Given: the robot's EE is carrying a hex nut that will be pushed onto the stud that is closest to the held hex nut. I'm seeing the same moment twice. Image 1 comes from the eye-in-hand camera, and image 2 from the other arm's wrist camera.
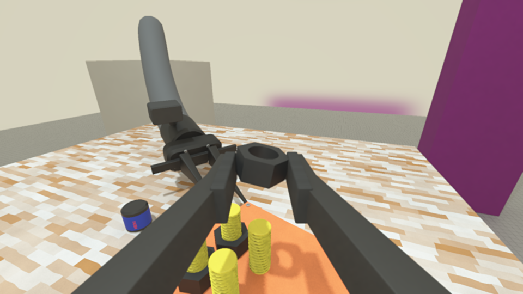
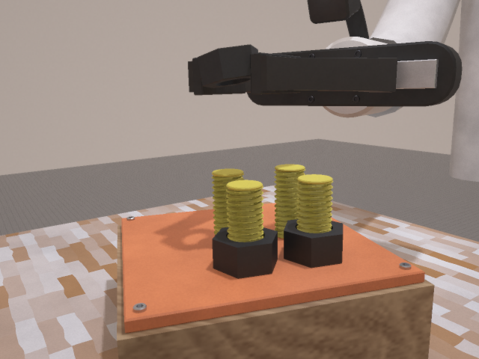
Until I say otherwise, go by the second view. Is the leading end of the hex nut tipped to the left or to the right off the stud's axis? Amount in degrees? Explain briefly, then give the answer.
Leading end at (233, 82)
10 mm back along its center line: (229, 60)
If it were straight, that would be at (232, 60)
The difference has a component of 3.2 px to the left
At about 2.13 px/mm, that's 3.2 / 2.13 = 1.5 mm
Its back end leans asin(1.5 / 10) = 9° that way, so its leading end points to the right
Answer: Right, 9 deg
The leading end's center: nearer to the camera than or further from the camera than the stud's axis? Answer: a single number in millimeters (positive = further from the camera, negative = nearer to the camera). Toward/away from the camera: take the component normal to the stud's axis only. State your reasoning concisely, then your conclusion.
The second view: leading end at (233, 82), stud at (227, 171)
The first view: leading end at (259, 174), stud at (259, 225)
Let g be the gap along the axis, d the offset away from the second view's camera, and s the offset to the right in the second view
s ≈ 3.7 mm
In the second view it looks 42.3 mm out along the axis: 0.98 g + 0.19 d = 42.3
In the first view it looks 27.1 mm out along the axis: 0.74 g - 0.54 d - 0.4 s = 27.1
Solving: g = 42.2 mm, d = 4.9 mm
Answer: 4.9
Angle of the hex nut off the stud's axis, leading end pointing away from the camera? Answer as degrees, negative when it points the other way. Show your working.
If it were straight, the hex nut would be seen about 91° from end-on
It's seen about 97° from end-on
Its back end leans 97 - 91 = 6° further from the camera, so its leading end points nearer to the camera
Answer: -6
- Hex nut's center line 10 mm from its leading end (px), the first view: (262, 158)
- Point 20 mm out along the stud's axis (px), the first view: (259, 200)
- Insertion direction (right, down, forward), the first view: [0.00, 0.93, 0.37]
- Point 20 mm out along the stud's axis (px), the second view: (226, 130)
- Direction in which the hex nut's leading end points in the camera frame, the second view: [0.17, 0.98, 0.11]
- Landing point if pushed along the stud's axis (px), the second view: (235, 169)
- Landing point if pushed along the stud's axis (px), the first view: (259, 232)
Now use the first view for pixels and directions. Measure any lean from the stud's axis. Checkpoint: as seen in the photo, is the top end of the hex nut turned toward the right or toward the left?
right
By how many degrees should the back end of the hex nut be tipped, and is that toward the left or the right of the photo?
11°, toward the left.
